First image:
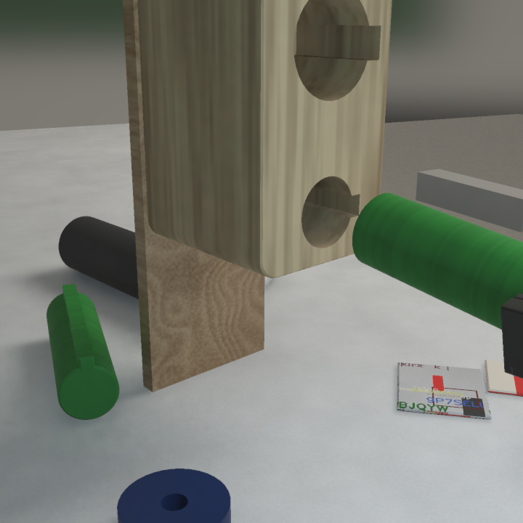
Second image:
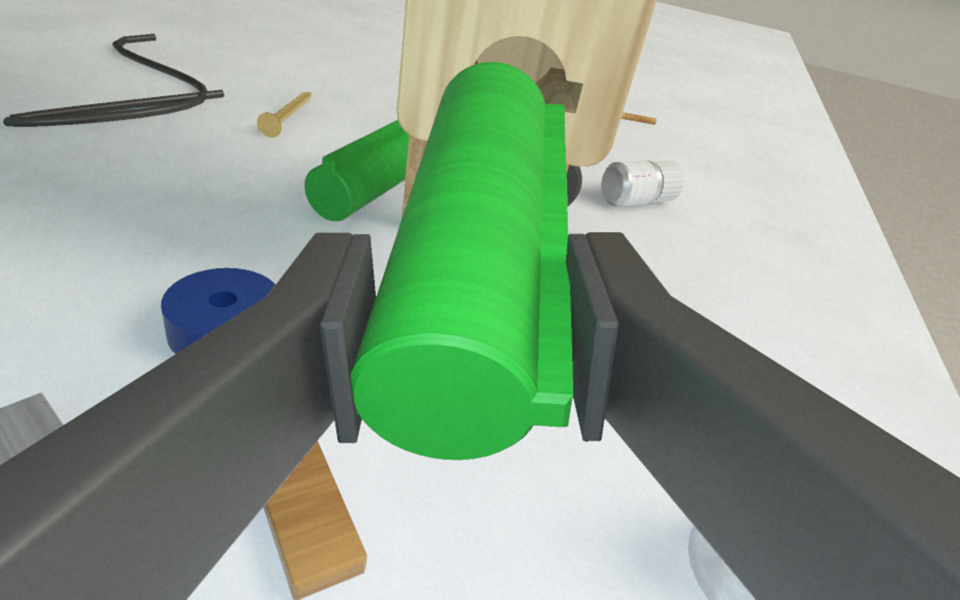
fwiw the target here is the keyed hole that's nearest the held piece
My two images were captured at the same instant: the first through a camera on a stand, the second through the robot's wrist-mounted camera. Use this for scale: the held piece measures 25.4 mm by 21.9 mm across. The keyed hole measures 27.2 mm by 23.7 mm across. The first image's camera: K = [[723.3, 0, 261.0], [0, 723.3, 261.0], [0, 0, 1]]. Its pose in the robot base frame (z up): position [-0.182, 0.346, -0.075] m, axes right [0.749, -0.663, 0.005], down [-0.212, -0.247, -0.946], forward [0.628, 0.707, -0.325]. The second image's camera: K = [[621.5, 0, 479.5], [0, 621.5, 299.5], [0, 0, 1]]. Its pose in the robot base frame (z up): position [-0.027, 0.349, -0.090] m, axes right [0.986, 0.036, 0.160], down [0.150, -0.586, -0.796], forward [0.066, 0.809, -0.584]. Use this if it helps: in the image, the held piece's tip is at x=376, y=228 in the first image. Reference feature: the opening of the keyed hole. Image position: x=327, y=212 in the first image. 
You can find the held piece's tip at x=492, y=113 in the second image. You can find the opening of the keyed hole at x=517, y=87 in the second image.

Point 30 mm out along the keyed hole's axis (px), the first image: x=402, y=233
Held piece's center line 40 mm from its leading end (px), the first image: x=493, y=278
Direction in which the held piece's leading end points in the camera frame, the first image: [-0.63, -0.35, 0.69]
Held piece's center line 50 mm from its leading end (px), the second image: x=467, y=261
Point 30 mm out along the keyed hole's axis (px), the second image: x=519, y=133
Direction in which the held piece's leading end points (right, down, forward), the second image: [0.09, -0.66, 0.75]
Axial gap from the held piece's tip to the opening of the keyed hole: 25.1 mm
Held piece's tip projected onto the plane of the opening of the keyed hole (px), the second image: x=494, y=77
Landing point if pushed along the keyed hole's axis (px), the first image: x=315, y=211
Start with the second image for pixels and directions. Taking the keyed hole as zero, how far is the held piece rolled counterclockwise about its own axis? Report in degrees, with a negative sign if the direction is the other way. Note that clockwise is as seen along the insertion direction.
+9
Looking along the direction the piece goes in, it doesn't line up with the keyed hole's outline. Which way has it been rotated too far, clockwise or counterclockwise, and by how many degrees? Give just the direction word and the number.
counterclockwise 9
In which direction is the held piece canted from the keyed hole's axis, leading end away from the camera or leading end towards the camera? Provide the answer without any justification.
Towards
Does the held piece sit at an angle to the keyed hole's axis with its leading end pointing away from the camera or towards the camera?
Towards
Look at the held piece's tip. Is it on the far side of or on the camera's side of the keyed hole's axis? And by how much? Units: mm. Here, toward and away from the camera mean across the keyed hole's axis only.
Camera's side, 2.5 mm
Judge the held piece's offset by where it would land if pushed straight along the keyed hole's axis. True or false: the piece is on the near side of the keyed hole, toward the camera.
True
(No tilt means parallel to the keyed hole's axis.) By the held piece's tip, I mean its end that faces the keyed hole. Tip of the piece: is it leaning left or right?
Right.
